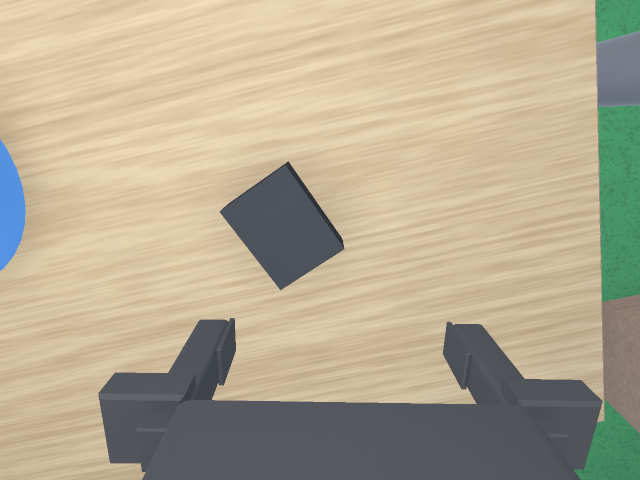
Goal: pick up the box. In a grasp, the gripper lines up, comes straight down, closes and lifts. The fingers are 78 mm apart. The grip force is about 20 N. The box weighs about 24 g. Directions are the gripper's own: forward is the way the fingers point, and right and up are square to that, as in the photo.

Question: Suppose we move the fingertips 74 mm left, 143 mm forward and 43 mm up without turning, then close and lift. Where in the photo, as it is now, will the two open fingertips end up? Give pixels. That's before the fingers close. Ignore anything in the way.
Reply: [165, 168] and [279, 170]

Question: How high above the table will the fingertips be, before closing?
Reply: 13 mm

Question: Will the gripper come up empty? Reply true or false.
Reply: true

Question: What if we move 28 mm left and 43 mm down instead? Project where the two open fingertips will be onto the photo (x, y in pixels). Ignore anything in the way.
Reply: [169, 427] and [362, 430]

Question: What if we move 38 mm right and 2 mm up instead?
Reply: [337, 331] and [545, 335]

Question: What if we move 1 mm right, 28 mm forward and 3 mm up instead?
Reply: [249, 295] and [427, 298]

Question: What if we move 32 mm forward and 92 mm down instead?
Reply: [255, 459] and [405, 461]

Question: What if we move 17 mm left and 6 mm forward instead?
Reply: [193, 325] and [395, 329]

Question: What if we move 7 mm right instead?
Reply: [254, 334] and [462, 338]

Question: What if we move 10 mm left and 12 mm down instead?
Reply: [210, 362] and [414, 365]

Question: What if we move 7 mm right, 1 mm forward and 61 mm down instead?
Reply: [258, 461] and [442, 463]
